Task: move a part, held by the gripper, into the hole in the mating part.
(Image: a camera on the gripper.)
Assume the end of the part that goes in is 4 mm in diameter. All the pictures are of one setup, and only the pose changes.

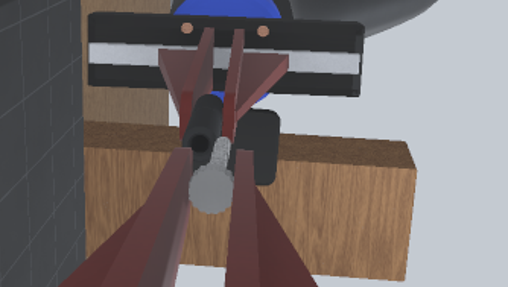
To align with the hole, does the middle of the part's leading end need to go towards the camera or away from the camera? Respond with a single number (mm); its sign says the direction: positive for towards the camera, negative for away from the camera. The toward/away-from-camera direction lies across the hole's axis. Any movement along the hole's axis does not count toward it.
-1.5

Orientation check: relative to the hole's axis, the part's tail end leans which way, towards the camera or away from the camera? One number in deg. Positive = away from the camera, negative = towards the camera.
+2

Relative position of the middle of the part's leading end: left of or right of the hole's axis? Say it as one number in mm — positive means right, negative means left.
+5.5

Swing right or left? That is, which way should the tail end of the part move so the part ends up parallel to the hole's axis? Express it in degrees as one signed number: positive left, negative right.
-1

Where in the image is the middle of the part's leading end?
[223, 143]

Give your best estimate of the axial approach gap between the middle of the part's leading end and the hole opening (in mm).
0.2 mm

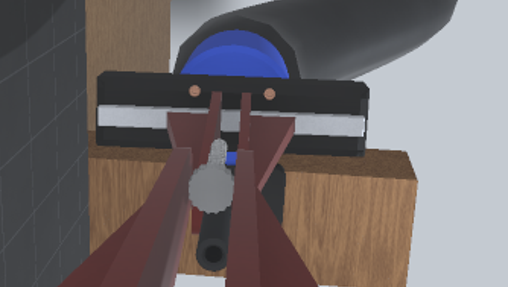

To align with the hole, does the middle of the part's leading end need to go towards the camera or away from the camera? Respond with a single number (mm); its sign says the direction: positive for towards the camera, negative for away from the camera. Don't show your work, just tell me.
-28.2

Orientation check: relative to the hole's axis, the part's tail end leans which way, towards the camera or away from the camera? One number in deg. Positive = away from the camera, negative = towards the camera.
0

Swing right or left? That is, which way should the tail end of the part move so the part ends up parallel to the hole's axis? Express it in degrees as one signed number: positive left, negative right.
0

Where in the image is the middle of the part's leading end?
[219, 146]

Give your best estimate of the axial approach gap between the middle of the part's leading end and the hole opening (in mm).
0.2 mm

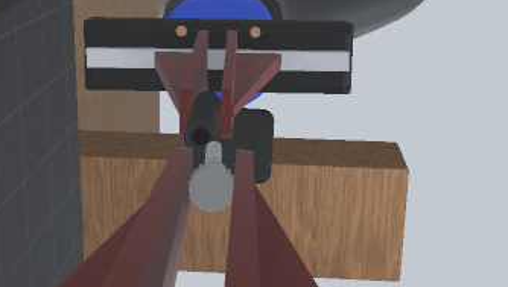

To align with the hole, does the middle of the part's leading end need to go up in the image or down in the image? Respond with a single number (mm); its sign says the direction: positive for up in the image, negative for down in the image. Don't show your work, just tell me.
+0.4

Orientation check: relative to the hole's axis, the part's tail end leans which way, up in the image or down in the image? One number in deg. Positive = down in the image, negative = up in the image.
-1

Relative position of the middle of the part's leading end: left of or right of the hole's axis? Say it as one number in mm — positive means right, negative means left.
+3.8

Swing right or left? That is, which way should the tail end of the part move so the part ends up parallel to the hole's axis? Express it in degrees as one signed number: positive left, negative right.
+1

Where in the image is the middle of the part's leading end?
[214, 148]

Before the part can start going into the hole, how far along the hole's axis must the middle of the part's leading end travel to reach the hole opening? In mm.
Can't tell exactly from nearly end-on: probably 4 to 24 mm. A side view would settle it.

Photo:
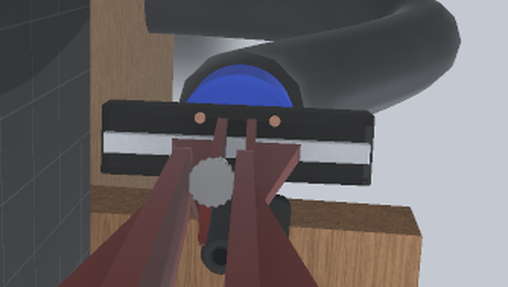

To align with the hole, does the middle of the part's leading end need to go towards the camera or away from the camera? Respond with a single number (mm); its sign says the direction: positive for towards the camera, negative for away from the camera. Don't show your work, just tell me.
-23.0

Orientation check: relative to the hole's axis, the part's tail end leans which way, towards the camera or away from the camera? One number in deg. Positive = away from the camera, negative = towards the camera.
-6

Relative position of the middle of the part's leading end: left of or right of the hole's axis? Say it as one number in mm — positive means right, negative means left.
-3.9

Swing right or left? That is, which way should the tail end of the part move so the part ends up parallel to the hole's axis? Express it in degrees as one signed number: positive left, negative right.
-1

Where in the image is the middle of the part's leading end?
[220, 165]

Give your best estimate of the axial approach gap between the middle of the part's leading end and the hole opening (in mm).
0.3 mm

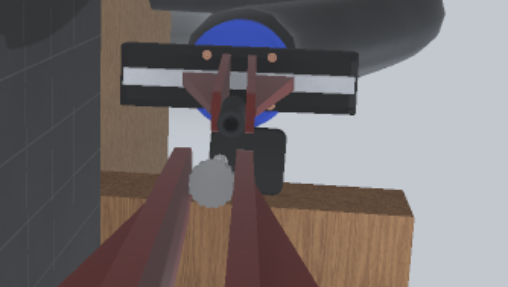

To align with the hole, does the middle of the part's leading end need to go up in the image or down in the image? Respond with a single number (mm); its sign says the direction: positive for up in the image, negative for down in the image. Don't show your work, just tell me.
+0.7

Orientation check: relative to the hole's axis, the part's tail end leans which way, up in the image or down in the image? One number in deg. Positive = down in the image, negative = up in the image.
-4

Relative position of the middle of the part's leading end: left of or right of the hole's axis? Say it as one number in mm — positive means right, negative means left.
-1.2

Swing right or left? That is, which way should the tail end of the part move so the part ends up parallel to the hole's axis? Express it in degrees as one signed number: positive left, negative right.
0

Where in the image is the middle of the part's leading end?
[220, 162]

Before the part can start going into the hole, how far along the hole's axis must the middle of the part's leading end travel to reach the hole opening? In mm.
Can't tell exactly from nearly end-on: probably 46 to 70 mm. A side view would settle it.

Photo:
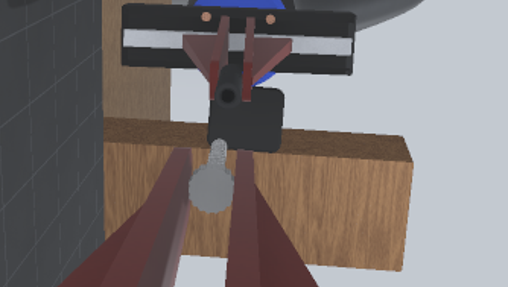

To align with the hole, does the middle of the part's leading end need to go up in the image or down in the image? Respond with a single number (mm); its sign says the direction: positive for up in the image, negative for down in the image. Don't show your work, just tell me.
0.0

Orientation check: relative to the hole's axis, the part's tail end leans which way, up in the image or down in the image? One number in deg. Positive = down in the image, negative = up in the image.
0

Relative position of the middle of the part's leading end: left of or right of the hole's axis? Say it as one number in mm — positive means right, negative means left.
0.0

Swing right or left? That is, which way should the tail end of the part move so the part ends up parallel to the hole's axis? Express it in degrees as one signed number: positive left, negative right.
0

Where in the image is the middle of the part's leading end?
[219, 146]

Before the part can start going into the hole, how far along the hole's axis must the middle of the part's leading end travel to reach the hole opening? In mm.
Can't tell exactly from nearly end-on: probably 55 to 80 mm. A side view would settle it.

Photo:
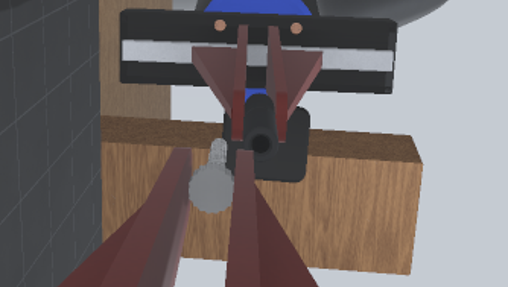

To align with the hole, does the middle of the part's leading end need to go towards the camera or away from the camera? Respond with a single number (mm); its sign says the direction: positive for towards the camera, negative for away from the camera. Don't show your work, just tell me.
+0.7

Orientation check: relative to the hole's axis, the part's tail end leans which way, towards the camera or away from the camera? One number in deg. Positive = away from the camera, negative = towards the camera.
0

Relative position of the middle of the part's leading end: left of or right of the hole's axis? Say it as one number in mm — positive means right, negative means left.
-10.0

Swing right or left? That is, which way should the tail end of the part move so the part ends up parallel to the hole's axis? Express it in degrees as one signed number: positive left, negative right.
0

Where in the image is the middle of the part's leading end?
[219, 145]

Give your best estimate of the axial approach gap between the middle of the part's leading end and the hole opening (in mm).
0.7 mm

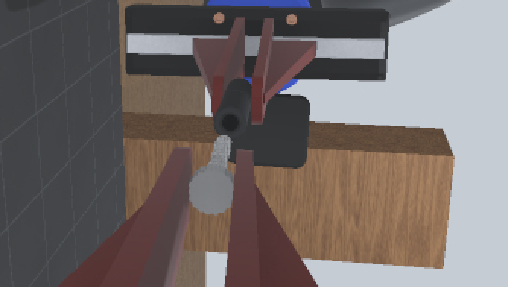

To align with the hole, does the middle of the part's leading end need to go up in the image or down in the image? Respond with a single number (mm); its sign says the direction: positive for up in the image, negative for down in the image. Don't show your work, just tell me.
+0.1

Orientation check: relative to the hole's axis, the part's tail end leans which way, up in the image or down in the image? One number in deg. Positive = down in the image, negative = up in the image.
+2

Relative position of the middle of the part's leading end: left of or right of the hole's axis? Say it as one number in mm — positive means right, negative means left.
-0.2

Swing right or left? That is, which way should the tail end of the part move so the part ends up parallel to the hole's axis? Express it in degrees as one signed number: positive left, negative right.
+1

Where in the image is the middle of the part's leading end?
[223, 142]

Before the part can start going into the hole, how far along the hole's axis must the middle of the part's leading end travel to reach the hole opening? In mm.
Can't tell exactly from nearly end-on: probably 12 to 32 mm. A side view would settle it.
